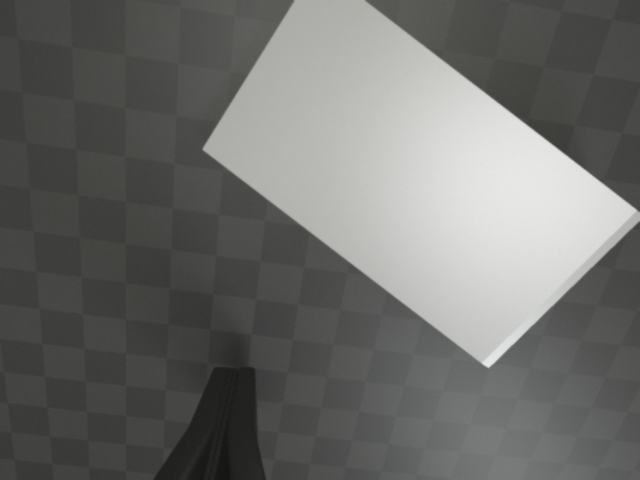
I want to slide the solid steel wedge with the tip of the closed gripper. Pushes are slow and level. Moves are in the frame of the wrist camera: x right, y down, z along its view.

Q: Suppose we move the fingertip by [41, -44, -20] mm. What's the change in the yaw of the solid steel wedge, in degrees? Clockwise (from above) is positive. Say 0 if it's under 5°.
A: 0

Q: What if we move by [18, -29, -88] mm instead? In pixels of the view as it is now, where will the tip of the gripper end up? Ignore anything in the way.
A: [275, 382]

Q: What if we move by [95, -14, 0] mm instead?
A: [601, 347]

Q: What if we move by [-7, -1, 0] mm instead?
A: [210, 397]
